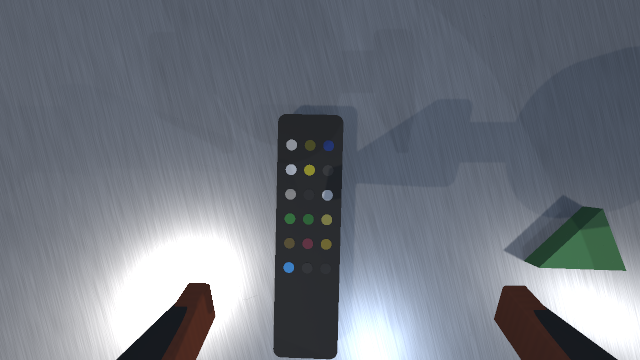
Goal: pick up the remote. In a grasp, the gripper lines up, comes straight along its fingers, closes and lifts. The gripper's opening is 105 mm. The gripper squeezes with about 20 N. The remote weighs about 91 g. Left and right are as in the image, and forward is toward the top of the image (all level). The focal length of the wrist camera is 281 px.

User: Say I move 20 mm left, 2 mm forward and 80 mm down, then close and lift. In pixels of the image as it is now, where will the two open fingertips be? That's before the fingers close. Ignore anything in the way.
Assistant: (232, 242) and (391, 243)

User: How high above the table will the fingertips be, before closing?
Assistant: 15 mm

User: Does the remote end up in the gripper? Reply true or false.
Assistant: true

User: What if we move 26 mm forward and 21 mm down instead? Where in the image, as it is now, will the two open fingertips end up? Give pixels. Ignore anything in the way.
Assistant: (231, 222) and (469, 223)

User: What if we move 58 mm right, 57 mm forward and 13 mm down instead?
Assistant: (364, 150) and (625, 149)

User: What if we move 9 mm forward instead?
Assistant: (213, 276) and (497, 277)
